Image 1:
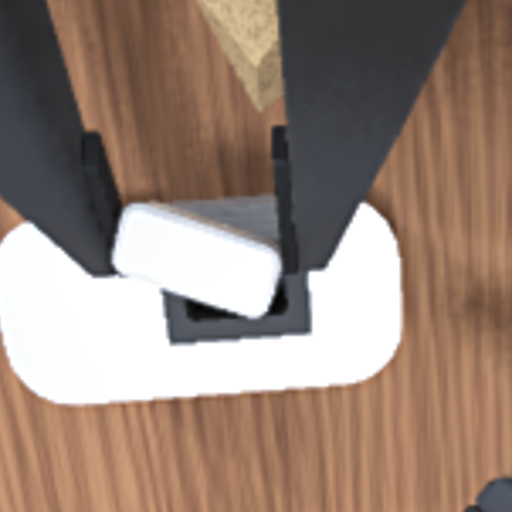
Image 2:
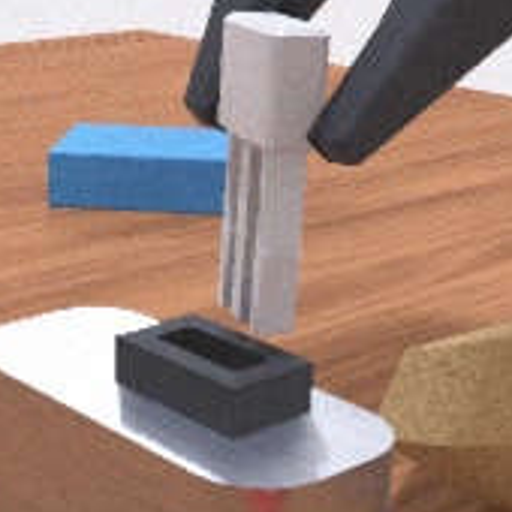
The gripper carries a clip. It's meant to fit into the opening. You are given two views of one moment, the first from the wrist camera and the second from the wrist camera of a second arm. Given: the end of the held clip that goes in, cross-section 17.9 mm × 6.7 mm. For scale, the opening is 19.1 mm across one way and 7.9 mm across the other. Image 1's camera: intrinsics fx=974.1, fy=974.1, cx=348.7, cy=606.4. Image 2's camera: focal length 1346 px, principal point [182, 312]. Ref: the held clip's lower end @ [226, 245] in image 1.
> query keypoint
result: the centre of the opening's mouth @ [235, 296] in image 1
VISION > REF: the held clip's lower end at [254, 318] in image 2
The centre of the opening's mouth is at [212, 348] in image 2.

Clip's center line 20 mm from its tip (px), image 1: [215, 251]
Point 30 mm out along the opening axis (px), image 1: [220, 323]
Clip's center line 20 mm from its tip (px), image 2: [263, 195]
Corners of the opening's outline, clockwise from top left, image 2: [153, 336], [191, 325], [273, 360], [235, 372]
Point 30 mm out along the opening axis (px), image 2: [216, 158]
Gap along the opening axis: 2.7 mm
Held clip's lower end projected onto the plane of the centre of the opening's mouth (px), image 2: [253, 334]
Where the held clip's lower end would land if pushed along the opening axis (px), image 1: [227, 244]

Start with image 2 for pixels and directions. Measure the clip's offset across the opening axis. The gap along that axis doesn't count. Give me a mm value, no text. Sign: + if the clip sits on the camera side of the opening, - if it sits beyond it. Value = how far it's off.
-6.5

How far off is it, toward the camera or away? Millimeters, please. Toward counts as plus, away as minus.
-6.5 mm

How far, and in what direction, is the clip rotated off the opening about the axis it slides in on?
22 degrees clockwise

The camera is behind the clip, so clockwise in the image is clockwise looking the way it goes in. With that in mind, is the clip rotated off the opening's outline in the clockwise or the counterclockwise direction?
It's rotated off in the clockwise direction.

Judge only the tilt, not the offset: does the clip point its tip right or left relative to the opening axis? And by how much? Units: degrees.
2 deg left

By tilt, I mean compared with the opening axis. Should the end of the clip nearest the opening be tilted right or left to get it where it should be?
right

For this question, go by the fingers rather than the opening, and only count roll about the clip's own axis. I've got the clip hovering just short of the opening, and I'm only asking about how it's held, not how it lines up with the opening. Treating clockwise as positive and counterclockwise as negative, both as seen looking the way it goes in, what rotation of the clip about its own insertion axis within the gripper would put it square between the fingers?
-20°

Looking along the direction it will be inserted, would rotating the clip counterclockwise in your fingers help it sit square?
Yes

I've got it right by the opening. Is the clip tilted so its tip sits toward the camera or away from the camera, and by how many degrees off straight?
Tip toward the camera, 2°

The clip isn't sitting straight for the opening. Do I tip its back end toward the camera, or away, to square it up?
Toward
